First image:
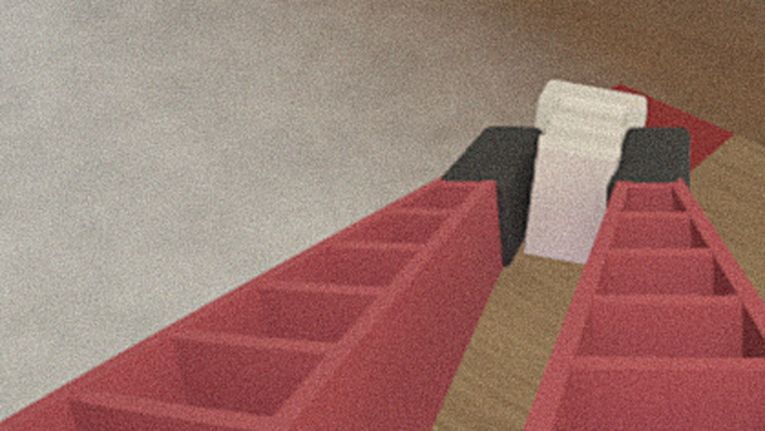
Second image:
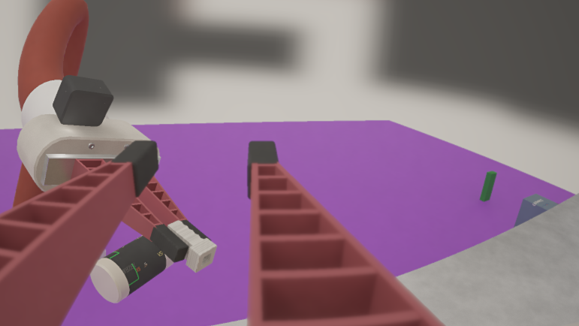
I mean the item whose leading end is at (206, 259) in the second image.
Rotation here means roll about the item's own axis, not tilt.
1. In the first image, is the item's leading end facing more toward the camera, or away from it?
Away
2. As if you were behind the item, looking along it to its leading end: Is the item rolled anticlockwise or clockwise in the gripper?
Clockwise
